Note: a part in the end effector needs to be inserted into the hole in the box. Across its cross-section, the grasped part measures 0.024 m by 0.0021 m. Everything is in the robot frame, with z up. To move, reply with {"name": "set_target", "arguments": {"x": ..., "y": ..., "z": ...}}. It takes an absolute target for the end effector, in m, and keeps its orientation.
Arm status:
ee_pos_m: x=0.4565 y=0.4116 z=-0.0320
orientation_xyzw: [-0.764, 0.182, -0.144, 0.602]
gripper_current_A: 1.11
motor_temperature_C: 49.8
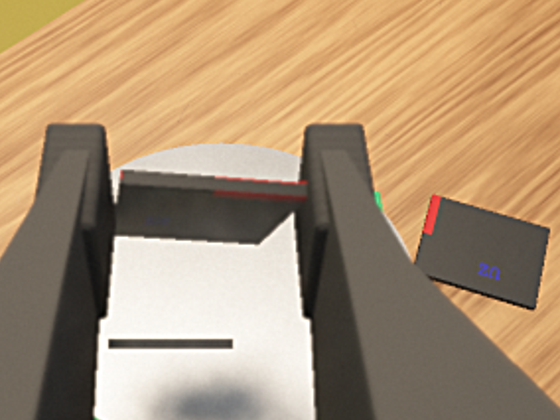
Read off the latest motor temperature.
49.8 C
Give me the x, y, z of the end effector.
x=0.4565 y=0.4116 z=-0.0320
